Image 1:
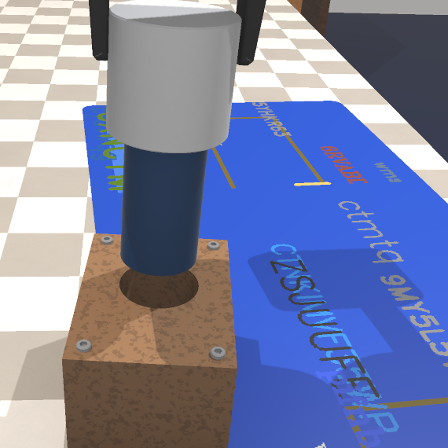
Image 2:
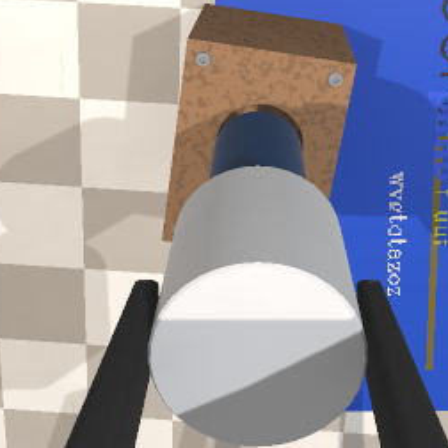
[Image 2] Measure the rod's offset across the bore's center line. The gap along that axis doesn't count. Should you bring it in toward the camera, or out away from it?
Out away from it
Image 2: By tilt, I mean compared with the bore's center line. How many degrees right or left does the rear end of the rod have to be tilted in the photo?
2° left.
